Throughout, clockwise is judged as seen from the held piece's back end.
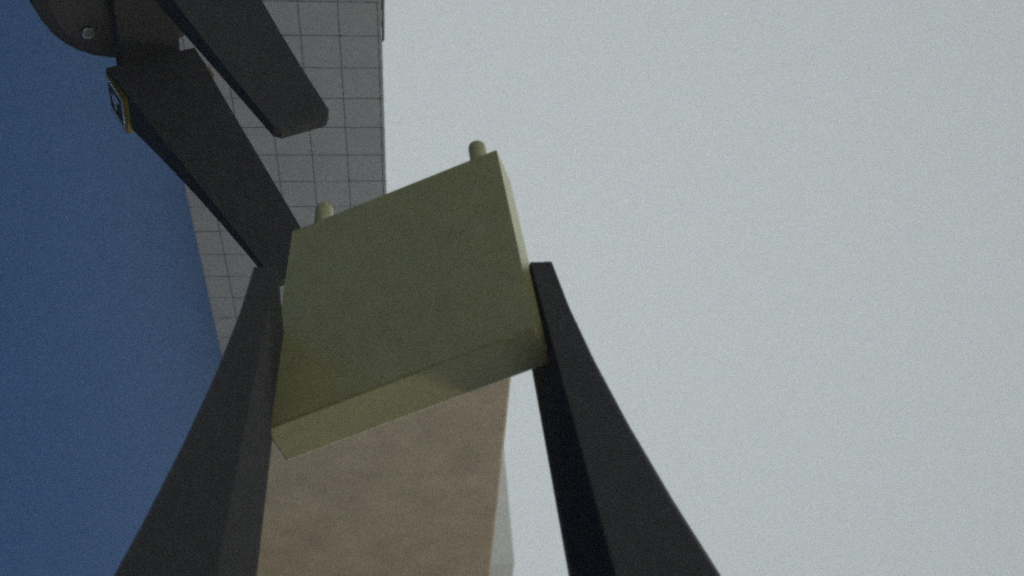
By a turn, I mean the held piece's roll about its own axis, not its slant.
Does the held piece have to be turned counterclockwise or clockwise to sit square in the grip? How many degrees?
clockwise, 24 deg
